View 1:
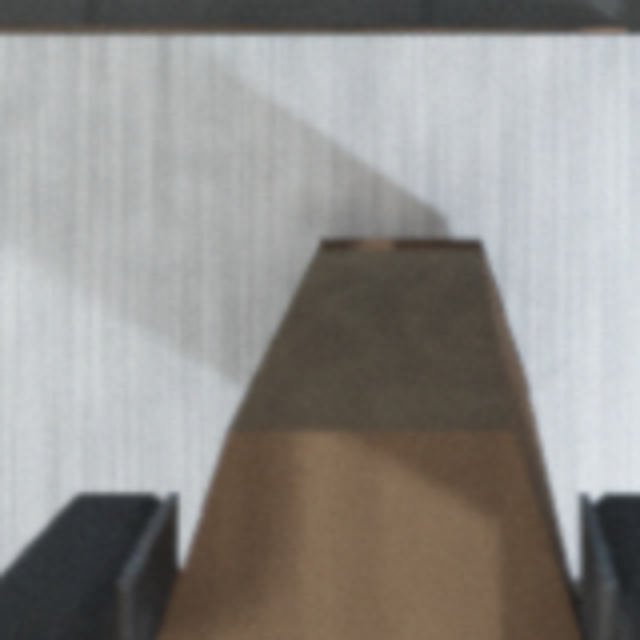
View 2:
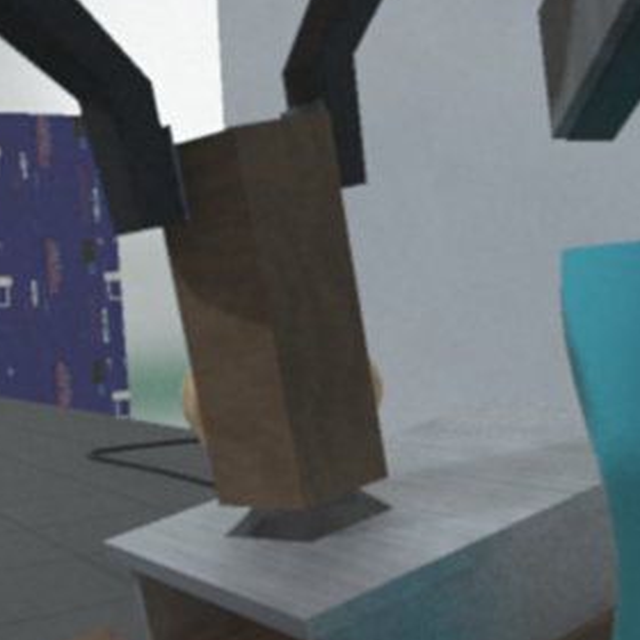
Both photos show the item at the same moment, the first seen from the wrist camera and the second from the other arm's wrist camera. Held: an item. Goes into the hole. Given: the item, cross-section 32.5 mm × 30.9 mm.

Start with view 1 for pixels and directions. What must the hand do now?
It's lined up and straight, so push it straight in.
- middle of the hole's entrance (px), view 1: [401, 349]
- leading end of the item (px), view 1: [399, 363]
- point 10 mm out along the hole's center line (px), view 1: [398, 372]
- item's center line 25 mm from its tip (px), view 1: [391, 432]
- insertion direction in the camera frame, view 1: [0.00, 0.00, 1.00]
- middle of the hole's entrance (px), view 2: [307, 514]
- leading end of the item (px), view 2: [302, 484]
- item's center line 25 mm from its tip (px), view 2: [278, 358]
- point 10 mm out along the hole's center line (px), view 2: [298, 465]
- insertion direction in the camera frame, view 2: [0.20, 0.95, 0.23]
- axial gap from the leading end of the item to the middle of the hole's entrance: 6.2 mm
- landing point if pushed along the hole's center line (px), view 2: [307, 513]
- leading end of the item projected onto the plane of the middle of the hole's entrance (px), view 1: [400, 349]
